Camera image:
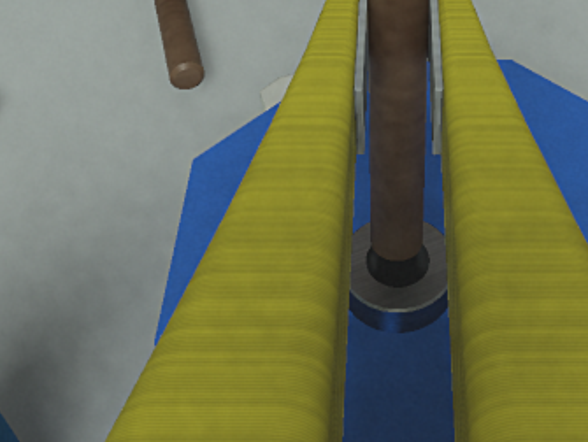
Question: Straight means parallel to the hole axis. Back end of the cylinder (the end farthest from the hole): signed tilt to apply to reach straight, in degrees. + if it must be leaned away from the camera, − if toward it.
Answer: -4°

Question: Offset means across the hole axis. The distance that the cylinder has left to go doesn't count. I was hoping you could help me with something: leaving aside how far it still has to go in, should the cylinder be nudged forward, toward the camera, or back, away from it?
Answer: forward

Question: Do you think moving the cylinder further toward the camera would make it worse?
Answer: No
